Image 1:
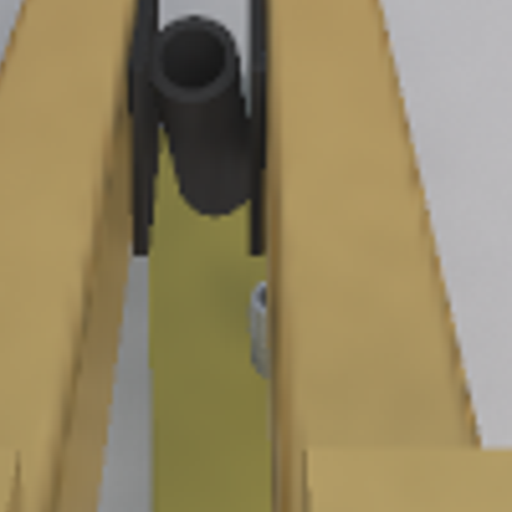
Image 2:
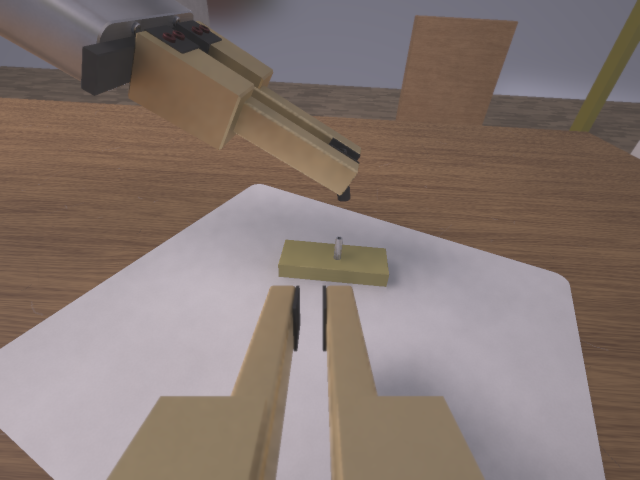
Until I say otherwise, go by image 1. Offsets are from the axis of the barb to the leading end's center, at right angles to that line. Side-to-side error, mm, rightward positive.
-4.9 mm

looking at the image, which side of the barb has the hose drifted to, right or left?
left

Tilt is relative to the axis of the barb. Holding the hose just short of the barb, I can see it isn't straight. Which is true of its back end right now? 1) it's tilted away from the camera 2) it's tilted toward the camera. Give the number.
2

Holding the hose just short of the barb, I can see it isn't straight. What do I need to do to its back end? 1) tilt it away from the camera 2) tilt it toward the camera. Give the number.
1
